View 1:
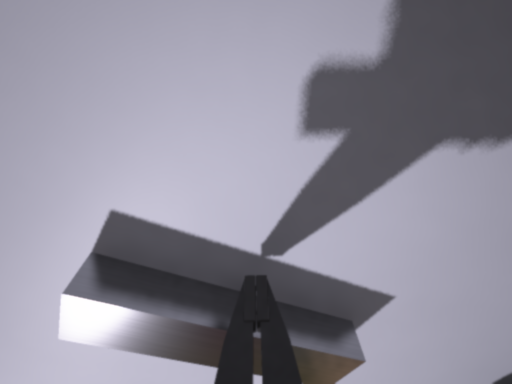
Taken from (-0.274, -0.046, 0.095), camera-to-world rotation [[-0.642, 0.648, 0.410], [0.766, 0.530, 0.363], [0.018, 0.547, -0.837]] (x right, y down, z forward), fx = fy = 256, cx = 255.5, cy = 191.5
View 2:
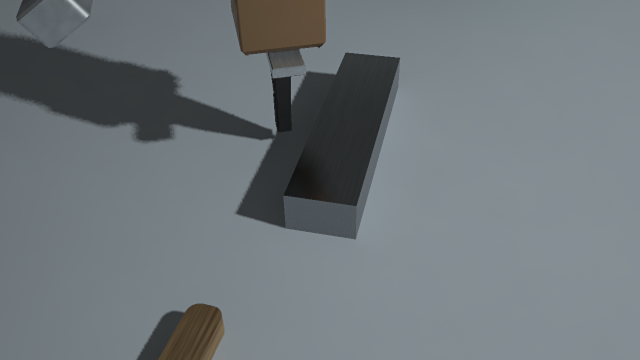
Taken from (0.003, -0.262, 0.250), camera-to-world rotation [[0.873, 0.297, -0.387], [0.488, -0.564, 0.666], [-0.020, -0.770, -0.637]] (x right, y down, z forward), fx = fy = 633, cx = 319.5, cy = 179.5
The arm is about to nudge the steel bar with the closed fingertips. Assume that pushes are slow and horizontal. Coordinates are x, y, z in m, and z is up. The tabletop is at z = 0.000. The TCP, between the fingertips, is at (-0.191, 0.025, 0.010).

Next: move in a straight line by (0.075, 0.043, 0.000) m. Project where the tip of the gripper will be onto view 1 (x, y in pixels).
(233, 360)

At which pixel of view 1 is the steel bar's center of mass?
(224, 328)

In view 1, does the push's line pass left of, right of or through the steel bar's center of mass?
Right of it

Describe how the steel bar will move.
It slides, and turns clockwise by about 35° (seen from above).

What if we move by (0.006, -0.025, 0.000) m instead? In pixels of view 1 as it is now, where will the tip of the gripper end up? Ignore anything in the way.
(207, 266)

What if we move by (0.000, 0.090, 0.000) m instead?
(363, 337)
